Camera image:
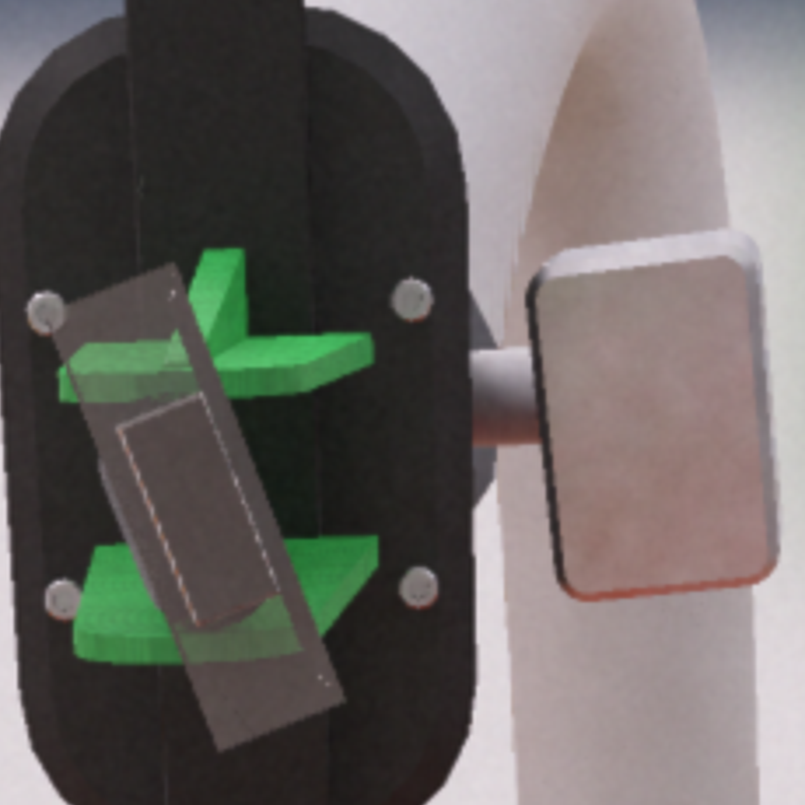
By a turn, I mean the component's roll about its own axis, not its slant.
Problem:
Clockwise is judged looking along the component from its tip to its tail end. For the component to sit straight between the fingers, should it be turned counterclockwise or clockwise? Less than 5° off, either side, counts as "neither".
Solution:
clockwise
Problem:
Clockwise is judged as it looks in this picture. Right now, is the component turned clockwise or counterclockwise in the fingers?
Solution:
counterclockwise
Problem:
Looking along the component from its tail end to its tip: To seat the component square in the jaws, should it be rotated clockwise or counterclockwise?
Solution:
counterclockwise
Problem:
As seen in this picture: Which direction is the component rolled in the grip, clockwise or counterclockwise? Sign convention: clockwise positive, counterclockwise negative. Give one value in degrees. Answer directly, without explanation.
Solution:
-19
